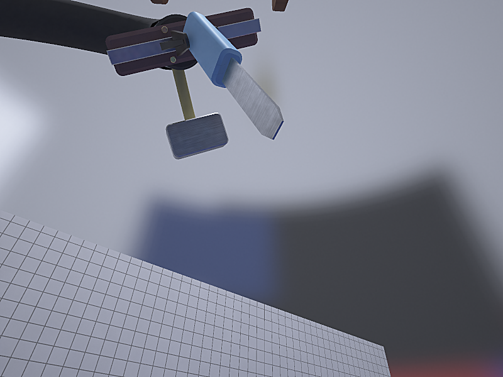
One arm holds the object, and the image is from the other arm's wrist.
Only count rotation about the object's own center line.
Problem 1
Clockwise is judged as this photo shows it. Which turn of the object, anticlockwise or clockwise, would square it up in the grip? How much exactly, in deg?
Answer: anticlockwise, 30°
